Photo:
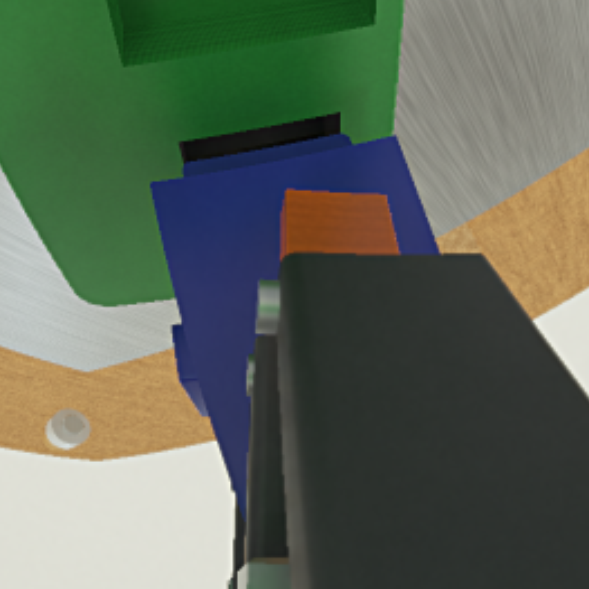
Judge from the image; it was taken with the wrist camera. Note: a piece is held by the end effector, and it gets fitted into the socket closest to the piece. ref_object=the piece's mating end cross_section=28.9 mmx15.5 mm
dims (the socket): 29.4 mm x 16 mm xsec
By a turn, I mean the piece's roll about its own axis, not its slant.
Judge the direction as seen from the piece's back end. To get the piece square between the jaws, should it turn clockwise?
Yes
